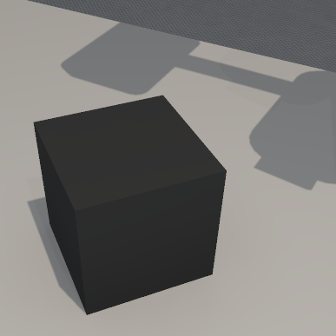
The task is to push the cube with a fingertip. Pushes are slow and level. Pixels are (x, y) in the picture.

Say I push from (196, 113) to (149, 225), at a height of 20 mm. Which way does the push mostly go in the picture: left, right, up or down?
down

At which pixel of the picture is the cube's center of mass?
(126, 201)

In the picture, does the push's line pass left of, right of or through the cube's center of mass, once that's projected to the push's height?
Right of it

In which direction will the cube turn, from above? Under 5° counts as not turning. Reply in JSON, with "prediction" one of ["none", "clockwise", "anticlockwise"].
{"prediction": "clockwise"}
